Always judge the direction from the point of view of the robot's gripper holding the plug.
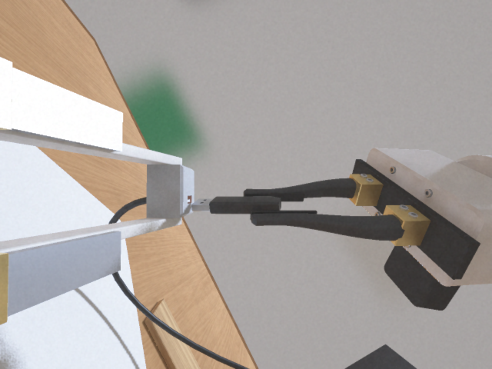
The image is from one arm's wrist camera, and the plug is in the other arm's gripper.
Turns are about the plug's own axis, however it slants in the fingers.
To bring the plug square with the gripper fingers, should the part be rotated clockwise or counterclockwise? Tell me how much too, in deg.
counterclockwise, 14°
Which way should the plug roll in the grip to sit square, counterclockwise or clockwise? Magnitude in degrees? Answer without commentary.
counterclockwise, 14°
